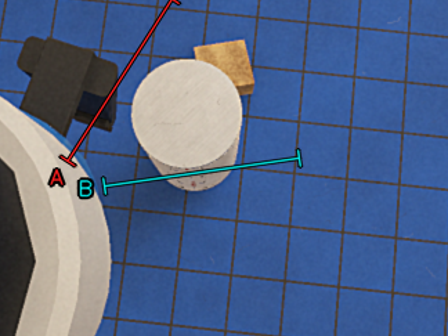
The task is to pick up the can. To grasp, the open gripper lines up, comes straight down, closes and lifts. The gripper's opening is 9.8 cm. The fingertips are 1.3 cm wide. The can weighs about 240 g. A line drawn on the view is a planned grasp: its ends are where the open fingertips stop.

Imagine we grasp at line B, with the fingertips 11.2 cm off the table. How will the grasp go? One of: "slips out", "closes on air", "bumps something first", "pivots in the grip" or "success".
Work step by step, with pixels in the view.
Open fingertips: [104, 186] and [299, 158]
Way in: clear.
The fingers overlap it by 2.2 cm from their tips.
They meet a corner or a slope.
That's too steep for friction to hold.
Answer: slips out
